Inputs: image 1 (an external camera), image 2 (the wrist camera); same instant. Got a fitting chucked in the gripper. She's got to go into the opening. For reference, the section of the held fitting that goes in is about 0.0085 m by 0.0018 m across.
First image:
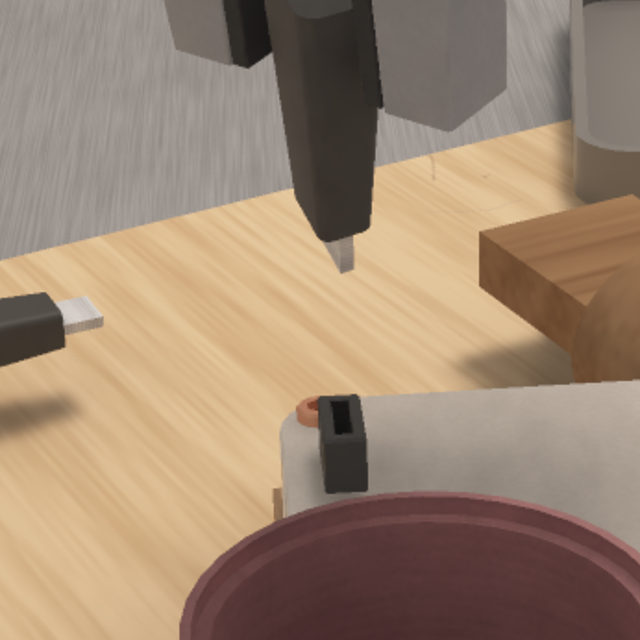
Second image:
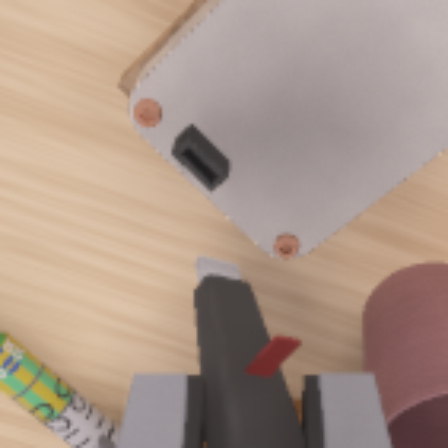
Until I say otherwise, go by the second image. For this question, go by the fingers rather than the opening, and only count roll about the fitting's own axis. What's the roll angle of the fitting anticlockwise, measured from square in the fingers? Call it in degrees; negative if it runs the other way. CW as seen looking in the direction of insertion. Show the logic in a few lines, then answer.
Across its tip, its midline runs from [197, 257] to [234, 266]
Square in the fingers, that would run from [195, 265] to [237, 259]
So it's rolled about 31° clockwise
So: -31

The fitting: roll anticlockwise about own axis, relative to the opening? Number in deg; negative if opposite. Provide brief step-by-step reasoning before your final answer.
Across its tip, its midline runs from [197, 257] to [234, 266]
Matched to the opening, that would run from [201, 253] to [230, 270]
So it's rolled about 17° anticlockwise
So: 17

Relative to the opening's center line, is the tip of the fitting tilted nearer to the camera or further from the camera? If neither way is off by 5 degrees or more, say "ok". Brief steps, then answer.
Tip at [216, 262]
30 mm back along its center line: [245, 396]
If it were straight, that would be at [202, 363]
The difference has a component of 33.4 px further from the camera
At about 4.71 px/mm, that's 33.4 / 4.71 = 7.1 mm
Its tail end leans asin(7.1 / 30) = 14° that way, so its tip points nearer to the camera
So: Nearer

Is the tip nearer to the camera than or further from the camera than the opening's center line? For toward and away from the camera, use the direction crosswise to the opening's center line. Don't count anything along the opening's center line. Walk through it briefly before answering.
The second image: tip at [216, 262], opening at [199, 166]
The first image: tip at [334, 249], opening at [341, 416]
Let g be the gap along the axis, d the offset away from the second image's camera, and s the offset to the right in the second image
s ≈ 6.5 mm
In the second image it looks 16.7 mm out along the axis: 0.44 g + 0.9 d - 0.04 s = 16.7
In the first image it looks 19.9 mm out along the axis: 0.87 g - 0.31 d - 0.37 s = 19.9
Solving: g = 27.6 mm, d = 5.4 mm
So: Further

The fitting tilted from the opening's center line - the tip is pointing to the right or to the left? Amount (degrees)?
Left, 16 degrees

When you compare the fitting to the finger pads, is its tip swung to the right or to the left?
Left

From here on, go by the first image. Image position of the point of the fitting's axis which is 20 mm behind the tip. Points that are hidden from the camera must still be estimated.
[328, 125]

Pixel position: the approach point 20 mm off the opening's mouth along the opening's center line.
[336, 275]

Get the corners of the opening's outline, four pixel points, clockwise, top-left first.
[330, 400], [347, 399], [352, 432], [335, 433]

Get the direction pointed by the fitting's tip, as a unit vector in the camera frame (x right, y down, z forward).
[0.06, 0.68, 0.74]

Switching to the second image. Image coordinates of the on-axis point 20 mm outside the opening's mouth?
[190, 211]

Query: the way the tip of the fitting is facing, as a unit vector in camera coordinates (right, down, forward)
[-0.19, -0.79, 0.59]

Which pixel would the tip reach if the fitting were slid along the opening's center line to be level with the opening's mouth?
[225, 194]

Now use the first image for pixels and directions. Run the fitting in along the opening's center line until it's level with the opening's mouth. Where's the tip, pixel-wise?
[341, 449]
